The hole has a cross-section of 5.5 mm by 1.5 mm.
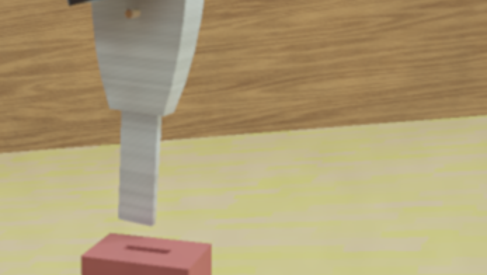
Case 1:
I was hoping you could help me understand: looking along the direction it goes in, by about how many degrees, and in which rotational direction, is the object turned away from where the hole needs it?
8° clockwise
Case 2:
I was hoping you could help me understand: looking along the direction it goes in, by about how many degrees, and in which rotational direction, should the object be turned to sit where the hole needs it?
8° counterclockwise
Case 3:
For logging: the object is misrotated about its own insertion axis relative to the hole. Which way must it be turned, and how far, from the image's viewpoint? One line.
counterclockwise 8 degrees
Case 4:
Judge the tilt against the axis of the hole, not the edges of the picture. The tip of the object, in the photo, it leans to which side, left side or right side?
left
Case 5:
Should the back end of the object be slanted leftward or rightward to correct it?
It should be slanted leftward.
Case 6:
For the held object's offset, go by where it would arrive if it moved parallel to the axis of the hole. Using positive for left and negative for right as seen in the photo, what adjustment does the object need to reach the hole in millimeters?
-1.2 mm
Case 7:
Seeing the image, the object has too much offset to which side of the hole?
The left
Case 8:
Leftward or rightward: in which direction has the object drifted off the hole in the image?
Leftward
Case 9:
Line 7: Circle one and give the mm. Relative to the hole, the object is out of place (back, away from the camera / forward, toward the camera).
Back, away from the camera, 5.7 mm
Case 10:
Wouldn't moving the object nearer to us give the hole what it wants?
Yes
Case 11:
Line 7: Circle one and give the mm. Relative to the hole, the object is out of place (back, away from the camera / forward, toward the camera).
Back, away from the camera, 5.7 mm
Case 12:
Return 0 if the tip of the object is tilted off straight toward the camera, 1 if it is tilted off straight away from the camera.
1
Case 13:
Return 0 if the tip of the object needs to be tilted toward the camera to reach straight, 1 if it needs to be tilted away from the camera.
0
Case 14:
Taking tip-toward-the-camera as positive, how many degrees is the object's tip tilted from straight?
-2 degrees
